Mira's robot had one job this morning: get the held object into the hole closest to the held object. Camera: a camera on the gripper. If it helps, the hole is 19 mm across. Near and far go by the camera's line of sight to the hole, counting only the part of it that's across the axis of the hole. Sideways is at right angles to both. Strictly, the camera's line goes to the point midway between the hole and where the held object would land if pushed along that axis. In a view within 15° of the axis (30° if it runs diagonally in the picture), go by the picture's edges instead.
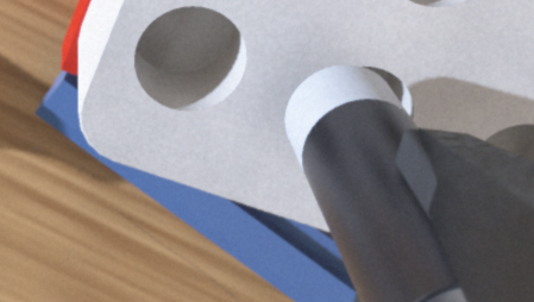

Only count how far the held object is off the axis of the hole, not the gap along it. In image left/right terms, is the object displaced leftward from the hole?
Yes
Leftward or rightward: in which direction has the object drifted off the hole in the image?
Leftward
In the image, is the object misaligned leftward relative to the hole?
Yes
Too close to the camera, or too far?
Too close.
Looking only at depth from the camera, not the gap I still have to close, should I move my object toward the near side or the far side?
Toward the far side.
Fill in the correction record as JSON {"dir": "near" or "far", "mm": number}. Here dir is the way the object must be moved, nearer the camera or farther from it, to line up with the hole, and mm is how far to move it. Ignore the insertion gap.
{"dir": "far", "mm": 5.6}
